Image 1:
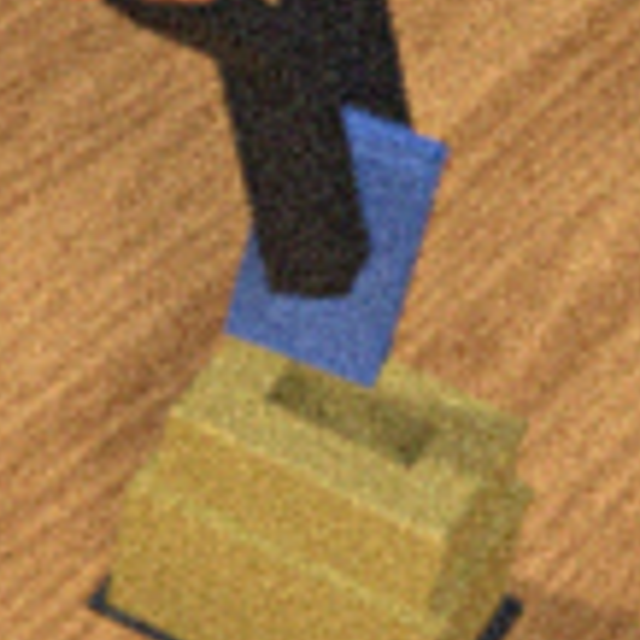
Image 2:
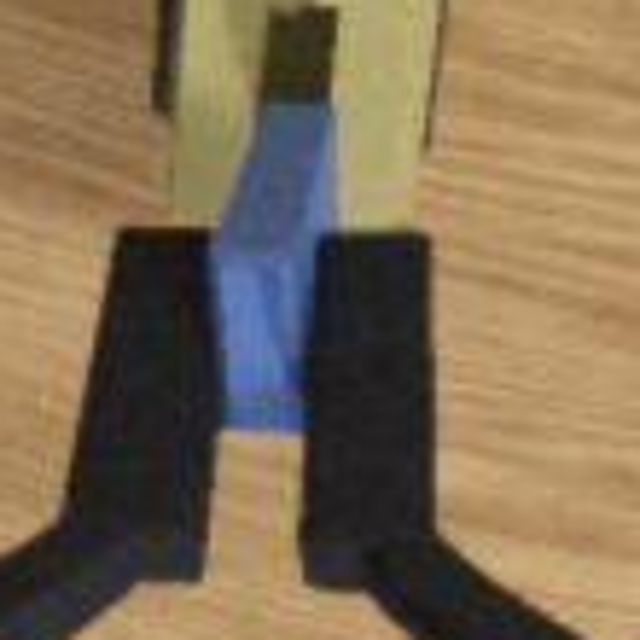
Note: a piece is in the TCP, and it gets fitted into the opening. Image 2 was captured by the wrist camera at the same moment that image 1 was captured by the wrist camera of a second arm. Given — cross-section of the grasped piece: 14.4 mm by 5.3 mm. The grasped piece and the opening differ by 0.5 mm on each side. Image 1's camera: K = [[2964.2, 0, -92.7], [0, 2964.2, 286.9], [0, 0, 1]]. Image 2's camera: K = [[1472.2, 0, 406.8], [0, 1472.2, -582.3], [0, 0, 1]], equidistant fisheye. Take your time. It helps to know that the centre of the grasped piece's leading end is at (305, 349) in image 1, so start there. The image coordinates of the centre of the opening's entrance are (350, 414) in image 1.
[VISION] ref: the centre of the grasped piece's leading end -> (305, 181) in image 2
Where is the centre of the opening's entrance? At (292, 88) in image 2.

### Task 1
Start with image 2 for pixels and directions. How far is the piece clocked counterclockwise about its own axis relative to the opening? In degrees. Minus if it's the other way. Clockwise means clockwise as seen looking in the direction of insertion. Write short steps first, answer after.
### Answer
Across its tip, its midline runs from (281, 180) to (329, 182)
Matched to the opening, that would run from (281, 178) to (329, 184)
So it's rolled about 7° counterclockwise
=> 7

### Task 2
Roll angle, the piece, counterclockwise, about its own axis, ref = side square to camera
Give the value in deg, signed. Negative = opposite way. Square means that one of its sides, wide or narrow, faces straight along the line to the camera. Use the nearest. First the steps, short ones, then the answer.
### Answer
Across its tip, its midline runs from (281, 180) to (329, 182)
Square to the camera, that would run from (282, 175) to (328, 187)
So it's rolled about 16° counterclockwise
=> 16

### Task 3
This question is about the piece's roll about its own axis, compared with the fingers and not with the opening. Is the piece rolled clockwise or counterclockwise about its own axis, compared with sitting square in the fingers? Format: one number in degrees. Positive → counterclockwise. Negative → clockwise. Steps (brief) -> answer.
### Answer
Across its tip, its midline runs from (281, 180) to (329, 182)
Square in the fingers, that would run from (281, 180) to (329, 182)
So it's rolled about 0°
=> 0

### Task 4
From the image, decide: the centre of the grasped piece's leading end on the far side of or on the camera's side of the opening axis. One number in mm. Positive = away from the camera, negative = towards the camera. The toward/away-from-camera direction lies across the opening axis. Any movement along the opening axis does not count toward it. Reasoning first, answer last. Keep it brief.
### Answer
Image 2: tip at (305, 181), opening at (292, 88)
Image 1: tip at (305, 349), opening at (350, 414)
Let g be the gap along the axis, d the offset away from image 2's camera, and s the offset to the right in image 2
s ≈ 2.4 mm
In image 2 it looks 7.2 mm out along the axis: 0.41 g + 0.91 d - 0.02 s = 7.2
In image 1 it looks 4.7 mm out along the axis: 0.73 g + 0.24 d - 0.64 s = 4.7
Solving: g = 7.0 mm, d = 4.8 mm
=> 4.8
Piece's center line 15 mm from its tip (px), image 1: (338, 223)
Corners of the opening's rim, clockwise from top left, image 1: (292, 360), (439, 429), (411, 469), (261, 398)
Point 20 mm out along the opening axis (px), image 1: (389, 254)
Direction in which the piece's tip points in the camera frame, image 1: [-0.11, 0.76, 0.65]
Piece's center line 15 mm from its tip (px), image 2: (278, 272)
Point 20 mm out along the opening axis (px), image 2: (268, 199)
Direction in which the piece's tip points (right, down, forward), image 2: [0.06, 0.06, 1.00]
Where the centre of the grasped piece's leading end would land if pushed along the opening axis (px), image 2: (311, 143)
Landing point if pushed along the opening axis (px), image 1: (293, 404)
